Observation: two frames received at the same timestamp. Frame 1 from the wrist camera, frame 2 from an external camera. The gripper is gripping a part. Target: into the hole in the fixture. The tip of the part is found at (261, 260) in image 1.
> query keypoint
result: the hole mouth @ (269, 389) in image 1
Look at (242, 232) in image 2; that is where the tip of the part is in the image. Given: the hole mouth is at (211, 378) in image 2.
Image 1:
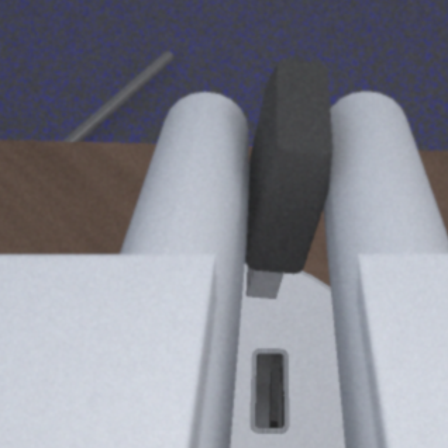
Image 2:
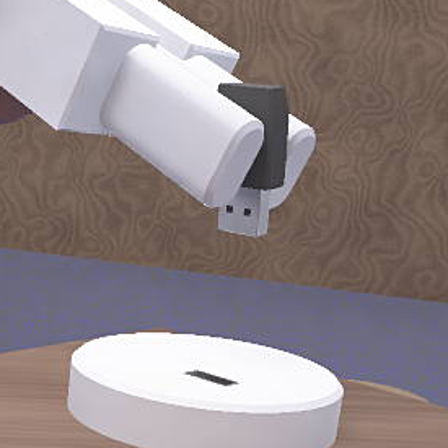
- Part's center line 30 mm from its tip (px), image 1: (296, 131)
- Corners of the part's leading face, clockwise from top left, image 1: (248, 224), (276, 227), (276, 300), (245, 297)
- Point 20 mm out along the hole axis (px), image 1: (273, 333)
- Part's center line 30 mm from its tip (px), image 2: (249, 108)
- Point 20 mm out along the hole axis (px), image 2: (220, 301)
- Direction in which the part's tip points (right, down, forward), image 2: [-0.01, 0.94, 0.35]
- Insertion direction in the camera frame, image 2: [-0.09, 0.96, 0.26]
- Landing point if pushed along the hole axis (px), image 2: (223, 378)
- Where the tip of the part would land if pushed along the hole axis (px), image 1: (257, 377)

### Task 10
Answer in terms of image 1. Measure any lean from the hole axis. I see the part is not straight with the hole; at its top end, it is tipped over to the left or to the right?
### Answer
It is tipped to the right.

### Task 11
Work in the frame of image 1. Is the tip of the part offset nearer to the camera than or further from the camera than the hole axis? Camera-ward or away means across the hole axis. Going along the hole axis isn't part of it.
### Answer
Further

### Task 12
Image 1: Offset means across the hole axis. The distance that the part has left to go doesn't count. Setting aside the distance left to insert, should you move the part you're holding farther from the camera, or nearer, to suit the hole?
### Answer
Nearer

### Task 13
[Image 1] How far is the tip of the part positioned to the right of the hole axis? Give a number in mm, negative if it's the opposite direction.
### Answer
-2.4

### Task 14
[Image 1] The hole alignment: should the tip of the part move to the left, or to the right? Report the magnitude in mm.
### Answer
Right, 2.4 mm

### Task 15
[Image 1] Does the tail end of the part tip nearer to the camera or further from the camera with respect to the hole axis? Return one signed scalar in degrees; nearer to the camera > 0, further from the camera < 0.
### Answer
0
